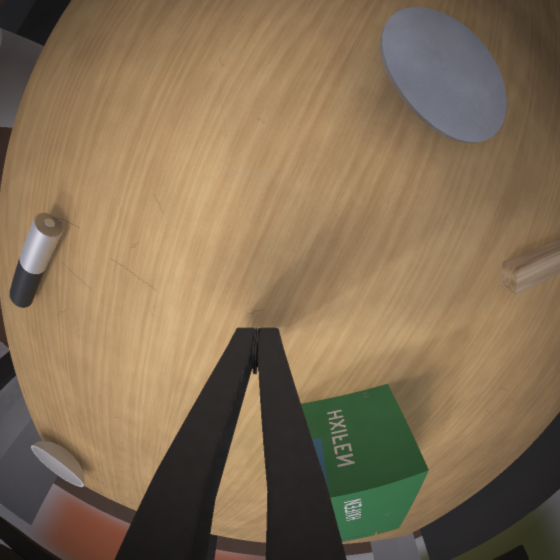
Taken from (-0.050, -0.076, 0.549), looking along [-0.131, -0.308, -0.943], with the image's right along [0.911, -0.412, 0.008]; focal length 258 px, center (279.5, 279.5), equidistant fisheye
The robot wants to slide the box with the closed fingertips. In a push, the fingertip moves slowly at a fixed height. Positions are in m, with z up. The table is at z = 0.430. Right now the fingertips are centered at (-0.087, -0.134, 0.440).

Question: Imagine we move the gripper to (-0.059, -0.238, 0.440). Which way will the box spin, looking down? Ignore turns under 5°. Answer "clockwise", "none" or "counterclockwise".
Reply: clockwise

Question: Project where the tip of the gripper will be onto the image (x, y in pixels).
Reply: (360, 431)
